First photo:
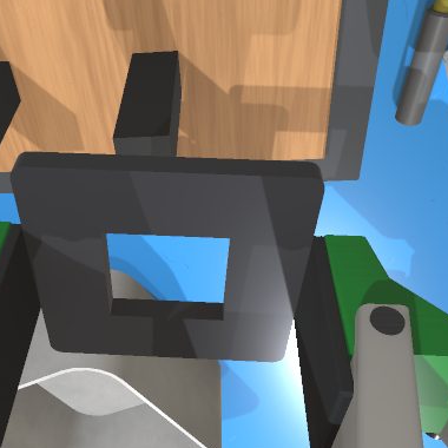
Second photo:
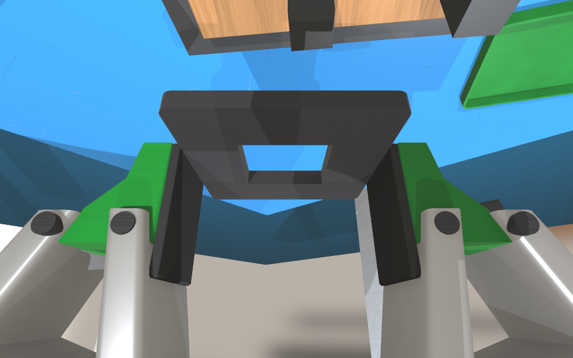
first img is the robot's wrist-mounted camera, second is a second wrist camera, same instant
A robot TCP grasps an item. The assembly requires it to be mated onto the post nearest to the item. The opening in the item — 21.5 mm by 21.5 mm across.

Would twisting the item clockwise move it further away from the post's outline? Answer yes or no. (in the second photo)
Yes
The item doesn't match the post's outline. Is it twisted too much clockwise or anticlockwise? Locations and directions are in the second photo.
clockwise
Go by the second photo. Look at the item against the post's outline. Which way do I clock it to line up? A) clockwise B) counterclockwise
B
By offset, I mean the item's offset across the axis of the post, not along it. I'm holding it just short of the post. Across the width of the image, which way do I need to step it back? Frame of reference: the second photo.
To the right.
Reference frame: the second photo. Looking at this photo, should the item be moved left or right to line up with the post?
It should be moved right.
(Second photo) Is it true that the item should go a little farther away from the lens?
No
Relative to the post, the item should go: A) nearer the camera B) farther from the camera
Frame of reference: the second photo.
A
